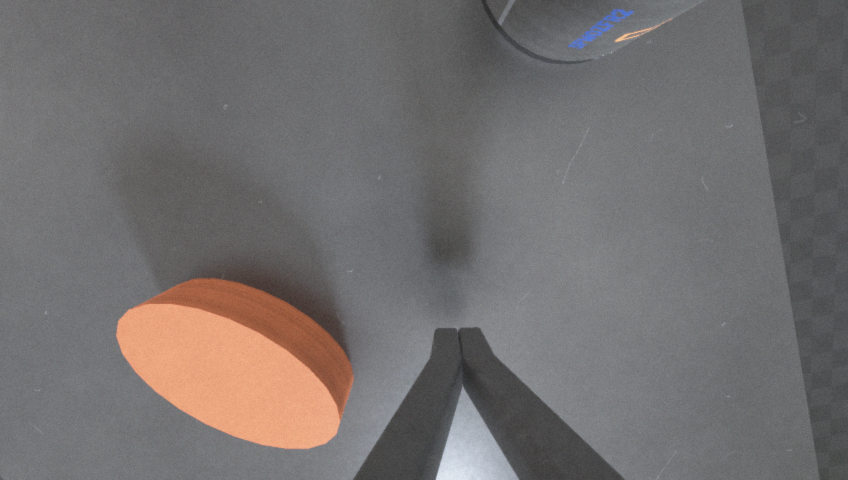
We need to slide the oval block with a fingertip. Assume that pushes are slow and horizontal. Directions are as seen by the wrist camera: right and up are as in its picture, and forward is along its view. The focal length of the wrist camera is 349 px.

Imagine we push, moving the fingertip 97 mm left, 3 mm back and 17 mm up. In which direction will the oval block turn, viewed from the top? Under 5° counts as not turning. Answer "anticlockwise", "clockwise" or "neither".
anticlockwise
